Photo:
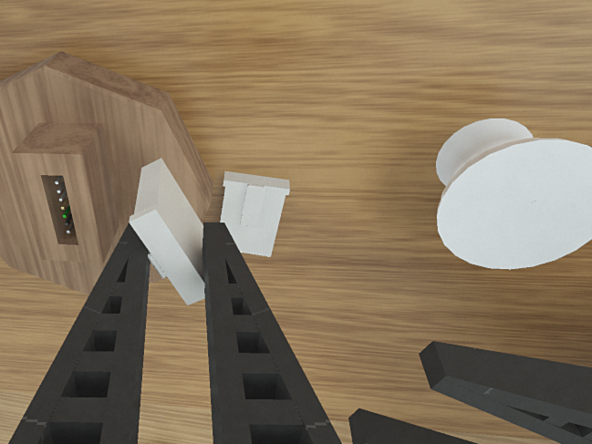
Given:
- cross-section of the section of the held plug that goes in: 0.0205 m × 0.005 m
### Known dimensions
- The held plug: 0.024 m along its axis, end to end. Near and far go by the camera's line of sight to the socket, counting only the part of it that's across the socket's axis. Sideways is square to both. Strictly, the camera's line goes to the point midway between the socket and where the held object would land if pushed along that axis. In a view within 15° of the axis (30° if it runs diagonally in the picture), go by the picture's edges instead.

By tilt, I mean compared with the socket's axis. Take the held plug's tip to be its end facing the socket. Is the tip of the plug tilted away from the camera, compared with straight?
Yes
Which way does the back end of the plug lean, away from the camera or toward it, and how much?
Toward the camera, 8 degrees.
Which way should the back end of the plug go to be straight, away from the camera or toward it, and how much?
Away from the camera, 8 degrees.
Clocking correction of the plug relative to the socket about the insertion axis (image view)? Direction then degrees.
CW 26 deg
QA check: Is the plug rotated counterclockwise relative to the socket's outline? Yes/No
Yes
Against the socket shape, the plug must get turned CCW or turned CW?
CW
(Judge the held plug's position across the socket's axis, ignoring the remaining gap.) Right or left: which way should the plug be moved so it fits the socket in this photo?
left
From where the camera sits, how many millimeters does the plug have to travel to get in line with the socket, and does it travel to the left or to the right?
23.2 mm, to the left
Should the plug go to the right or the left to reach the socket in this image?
The left
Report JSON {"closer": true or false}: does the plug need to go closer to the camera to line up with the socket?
{"closer": false}
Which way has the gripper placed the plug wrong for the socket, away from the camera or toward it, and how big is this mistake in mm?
Toward the camera, 18.4 mm.
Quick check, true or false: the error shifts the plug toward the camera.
True
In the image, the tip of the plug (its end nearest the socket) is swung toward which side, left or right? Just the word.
left
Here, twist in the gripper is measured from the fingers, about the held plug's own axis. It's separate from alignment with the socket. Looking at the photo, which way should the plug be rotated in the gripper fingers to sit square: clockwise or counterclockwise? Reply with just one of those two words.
clockwise
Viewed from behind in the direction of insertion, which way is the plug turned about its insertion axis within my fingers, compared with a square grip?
Anticlockwise
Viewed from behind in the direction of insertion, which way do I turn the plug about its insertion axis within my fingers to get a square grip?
Clockwise
